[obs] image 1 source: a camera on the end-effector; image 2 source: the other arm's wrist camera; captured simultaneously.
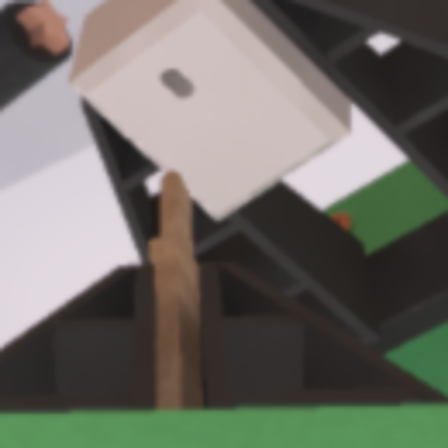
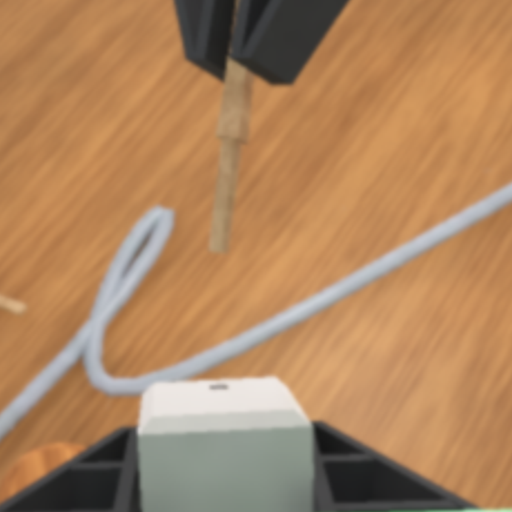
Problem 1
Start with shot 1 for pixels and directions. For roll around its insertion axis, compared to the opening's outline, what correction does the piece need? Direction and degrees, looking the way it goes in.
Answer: Counterclockwise 16.2°

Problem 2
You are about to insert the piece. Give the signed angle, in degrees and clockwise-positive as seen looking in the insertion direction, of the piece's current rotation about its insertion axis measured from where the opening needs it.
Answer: +16.2°

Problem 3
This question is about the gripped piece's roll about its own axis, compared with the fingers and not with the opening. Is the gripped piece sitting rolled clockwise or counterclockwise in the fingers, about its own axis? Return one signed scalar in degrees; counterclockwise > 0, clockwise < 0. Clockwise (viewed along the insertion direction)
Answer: 24.8

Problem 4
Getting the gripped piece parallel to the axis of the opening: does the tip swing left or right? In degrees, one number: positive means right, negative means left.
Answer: 4.5

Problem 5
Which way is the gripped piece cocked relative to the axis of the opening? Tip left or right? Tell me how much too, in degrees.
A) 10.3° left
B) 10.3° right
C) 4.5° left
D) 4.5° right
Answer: C

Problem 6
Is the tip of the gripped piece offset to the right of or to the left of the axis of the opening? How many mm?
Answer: right, 1 mm

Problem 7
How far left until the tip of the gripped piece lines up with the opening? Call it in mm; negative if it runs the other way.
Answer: 1

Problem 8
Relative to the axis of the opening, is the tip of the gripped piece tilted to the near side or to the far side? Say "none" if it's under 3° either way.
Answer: far side

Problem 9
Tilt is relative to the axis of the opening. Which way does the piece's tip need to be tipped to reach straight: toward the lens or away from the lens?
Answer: Toward the lens, by 8.8°.
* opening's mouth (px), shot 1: (177, 83)
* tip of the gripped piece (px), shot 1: (175, 186)
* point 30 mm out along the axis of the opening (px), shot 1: (150, 261)
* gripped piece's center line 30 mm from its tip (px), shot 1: (179, 361)
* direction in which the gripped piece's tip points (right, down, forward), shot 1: [0.01, -0.52, 0.85]
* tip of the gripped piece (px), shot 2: (218, 252)
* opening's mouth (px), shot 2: (218, 387)
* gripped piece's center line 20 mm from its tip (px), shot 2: (238, 91)
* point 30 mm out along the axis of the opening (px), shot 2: (209, 153)
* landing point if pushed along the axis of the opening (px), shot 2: (223, 388)
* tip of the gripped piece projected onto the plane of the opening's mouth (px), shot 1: (189, 88)

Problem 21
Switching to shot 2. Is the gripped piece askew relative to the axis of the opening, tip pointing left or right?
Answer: left

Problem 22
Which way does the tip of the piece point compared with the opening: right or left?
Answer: Left

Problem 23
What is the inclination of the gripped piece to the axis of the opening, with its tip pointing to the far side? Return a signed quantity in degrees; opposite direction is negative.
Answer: -2.8

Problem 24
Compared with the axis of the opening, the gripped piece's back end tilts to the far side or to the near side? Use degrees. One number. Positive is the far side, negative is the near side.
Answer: 2.8
